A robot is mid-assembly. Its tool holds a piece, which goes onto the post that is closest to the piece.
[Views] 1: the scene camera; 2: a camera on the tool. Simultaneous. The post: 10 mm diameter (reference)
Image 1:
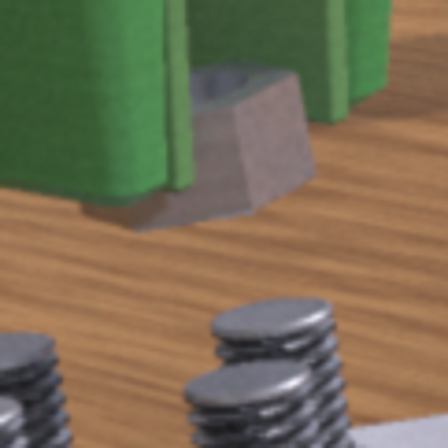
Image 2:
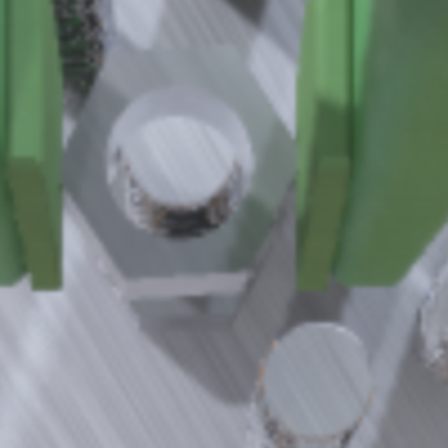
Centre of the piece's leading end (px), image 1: (199, 198)
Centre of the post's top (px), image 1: (270, 313)
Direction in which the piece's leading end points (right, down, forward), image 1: [0.17, 0.93, 0.32]
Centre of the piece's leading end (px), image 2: (175, 190)
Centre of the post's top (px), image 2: (180, 146)
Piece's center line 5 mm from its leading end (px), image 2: (177, 174)
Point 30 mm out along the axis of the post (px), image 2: (178, 30)
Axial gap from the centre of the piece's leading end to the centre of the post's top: 9 mm
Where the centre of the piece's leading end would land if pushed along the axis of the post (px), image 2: (176, 216)
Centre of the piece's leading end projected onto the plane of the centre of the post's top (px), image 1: (217, 310)

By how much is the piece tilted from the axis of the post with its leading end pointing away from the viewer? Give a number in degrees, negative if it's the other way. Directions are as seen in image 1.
+1

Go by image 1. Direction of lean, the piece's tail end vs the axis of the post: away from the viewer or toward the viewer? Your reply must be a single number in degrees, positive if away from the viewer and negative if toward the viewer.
-1

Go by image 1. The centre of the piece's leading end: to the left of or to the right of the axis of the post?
Left

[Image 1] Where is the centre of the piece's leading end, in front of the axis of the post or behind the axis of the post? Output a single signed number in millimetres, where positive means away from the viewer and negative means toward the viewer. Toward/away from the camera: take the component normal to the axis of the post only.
+4

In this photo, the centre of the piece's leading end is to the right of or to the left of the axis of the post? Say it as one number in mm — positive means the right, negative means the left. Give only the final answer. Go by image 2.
0
